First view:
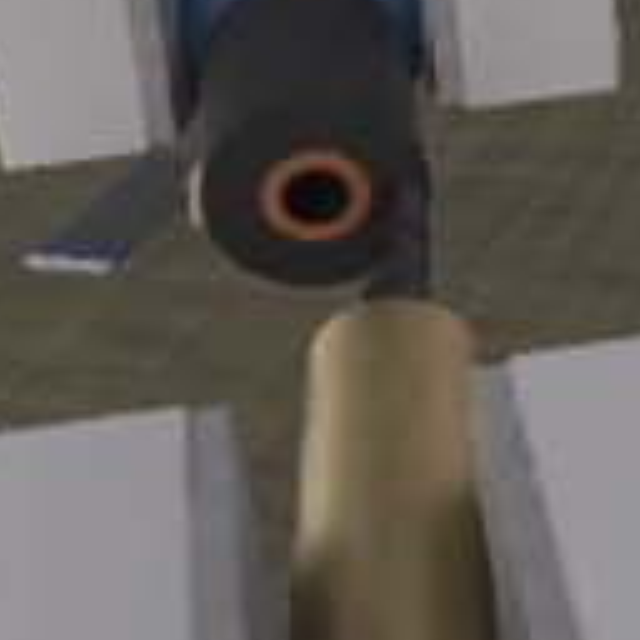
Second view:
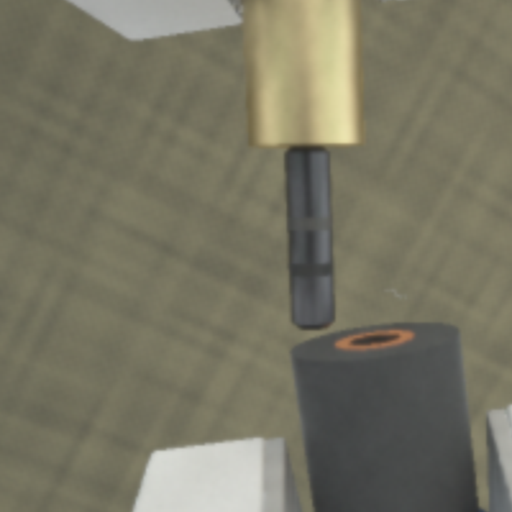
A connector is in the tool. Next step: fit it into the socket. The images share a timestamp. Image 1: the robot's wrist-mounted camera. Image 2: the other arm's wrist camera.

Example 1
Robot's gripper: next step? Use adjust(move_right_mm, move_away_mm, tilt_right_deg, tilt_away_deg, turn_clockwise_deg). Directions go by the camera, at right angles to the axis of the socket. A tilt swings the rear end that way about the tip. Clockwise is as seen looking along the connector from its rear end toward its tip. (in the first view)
adjust(-4.7, 0.1, 6, 0, 0)
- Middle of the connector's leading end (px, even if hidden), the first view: (397, 201)
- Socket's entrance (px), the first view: (316, 196)
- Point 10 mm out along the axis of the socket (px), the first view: (326, 305)
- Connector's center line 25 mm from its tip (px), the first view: (393, 530)
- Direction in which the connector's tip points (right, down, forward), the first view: [0.04, -0.59, 0.81]
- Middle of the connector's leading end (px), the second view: (313, 327)
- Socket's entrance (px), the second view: (374, 339)
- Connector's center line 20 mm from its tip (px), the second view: (303, 63)
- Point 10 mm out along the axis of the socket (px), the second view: (358, 213)
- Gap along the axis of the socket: 2 mm
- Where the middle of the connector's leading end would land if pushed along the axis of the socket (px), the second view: (316, 347)
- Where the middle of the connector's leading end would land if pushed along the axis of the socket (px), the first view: (395, 184)
